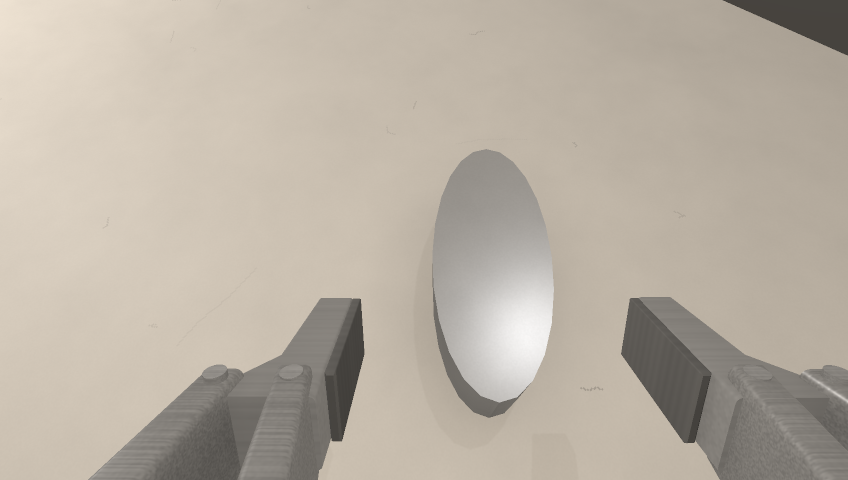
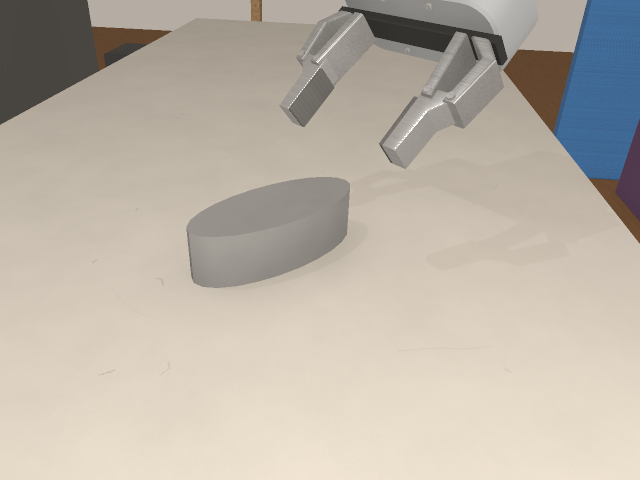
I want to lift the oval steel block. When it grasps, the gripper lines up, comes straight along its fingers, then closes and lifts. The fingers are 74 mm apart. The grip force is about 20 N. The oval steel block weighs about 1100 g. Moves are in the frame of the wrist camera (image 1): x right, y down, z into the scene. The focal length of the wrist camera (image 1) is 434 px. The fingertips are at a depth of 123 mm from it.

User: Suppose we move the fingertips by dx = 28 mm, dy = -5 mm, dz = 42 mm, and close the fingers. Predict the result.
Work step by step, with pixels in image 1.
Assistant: Open fingertips: (450, 291) and (646, 290)
Their height above the table: 33 mm
Way in: a finger hits the oval steel block at (440, 323).
Answer: A finger hits the oval steel block on the way in.
